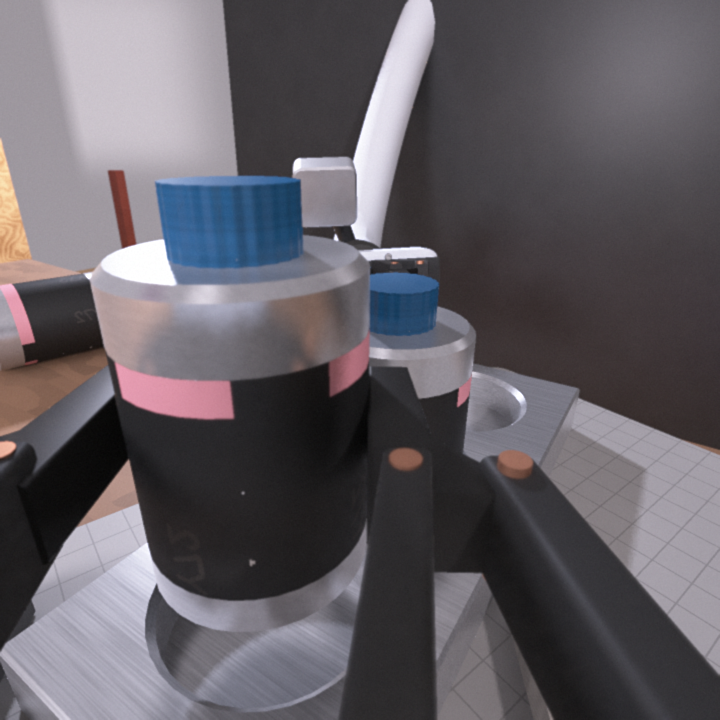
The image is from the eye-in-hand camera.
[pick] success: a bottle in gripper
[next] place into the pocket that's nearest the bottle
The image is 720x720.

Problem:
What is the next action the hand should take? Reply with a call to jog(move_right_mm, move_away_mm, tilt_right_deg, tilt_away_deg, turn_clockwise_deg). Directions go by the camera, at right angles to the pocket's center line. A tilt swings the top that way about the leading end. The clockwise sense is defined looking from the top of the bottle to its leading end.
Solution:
jog(0.3, 1.2, 0, 0, 0)
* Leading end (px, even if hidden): [264, 545]
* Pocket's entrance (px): [270, 589]
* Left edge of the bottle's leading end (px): [166, 562]
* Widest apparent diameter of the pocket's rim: 229 px
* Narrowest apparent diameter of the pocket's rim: 179 px
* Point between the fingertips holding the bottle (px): [260, 394]
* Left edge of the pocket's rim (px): [155, 611]
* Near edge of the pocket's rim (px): [279, 698]
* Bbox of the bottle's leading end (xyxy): [166, 486, 356, 629]
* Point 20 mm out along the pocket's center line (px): [264, 525]
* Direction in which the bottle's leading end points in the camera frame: [-0.01, 0.92, 0.40]
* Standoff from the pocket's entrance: 15.1 mm
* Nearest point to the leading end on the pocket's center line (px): [265, 541]
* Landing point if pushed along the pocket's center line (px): [268, 593]
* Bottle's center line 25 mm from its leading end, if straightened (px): [256, 454]
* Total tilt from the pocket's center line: 0.2°
